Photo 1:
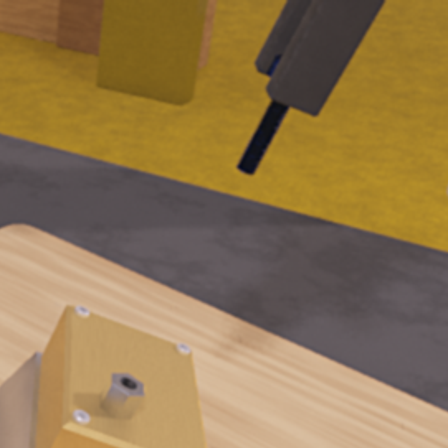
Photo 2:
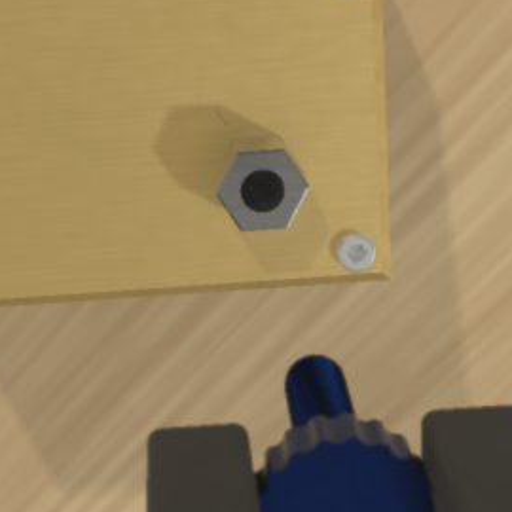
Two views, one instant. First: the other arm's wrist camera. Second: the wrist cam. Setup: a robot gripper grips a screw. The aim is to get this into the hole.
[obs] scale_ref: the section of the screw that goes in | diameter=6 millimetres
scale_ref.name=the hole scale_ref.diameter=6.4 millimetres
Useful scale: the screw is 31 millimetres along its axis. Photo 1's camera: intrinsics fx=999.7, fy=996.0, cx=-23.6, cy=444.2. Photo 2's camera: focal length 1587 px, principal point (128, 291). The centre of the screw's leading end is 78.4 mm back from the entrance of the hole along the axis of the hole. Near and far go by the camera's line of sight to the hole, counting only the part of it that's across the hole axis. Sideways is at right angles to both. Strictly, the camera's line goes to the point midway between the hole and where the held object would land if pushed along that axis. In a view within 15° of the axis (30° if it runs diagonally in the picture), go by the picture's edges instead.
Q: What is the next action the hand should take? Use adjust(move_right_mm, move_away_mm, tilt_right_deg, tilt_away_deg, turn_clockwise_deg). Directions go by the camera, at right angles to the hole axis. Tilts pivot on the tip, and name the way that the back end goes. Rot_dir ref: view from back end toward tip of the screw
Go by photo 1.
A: adjust(0.9, 0.3, 1, -1, 0)
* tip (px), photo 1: (244, 170)
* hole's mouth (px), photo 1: (128, 383)
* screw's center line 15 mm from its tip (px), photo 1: (271, 121)
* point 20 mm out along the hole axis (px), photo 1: (155, 335)
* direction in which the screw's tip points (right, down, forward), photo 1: [-0.32, 0.75, 0.58]
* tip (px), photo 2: (314, 381)
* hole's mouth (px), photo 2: (262, 191)
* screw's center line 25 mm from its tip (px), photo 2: (338, 491)
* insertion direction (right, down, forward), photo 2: [0.02, -0.28, 0.96]
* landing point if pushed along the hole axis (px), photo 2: (263, 197)
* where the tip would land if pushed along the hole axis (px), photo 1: (126, 382)
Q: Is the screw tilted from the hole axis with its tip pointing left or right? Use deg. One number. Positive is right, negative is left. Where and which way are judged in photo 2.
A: 1
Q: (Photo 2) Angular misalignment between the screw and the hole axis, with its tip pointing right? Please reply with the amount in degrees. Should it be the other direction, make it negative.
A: 1
